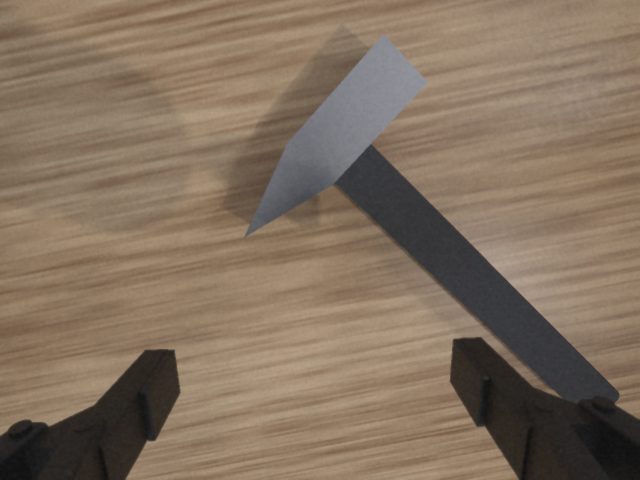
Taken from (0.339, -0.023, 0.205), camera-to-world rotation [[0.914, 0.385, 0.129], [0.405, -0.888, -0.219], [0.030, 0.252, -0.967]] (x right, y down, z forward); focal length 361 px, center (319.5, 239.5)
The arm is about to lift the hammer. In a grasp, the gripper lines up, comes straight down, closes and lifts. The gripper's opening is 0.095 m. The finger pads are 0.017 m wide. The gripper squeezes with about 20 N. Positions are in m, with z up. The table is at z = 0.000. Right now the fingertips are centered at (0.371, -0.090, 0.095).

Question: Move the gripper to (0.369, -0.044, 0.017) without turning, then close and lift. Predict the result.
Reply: A finger hits the hammer on the way in.

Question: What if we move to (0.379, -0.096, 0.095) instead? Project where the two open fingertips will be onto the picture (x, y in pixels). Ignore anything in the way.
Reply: (196, 393) and (463, 382)

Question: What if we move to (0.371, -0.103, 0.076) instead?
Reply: (183, 369) and (418, 360)

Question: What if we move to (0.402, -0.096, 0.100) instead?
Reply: (255, 424) and (527, 413)

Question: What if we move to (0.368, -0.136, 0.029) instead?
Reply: (188, 364) and (361, 358)

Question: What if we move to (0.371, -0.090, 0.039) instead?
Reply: (217, 302) and (408, 296)

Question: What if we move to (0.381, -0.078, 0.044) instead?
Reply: (243, 293) and (440, 286)

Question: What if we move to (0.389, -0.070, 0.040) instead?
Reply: (267, 282) and (460, 276)
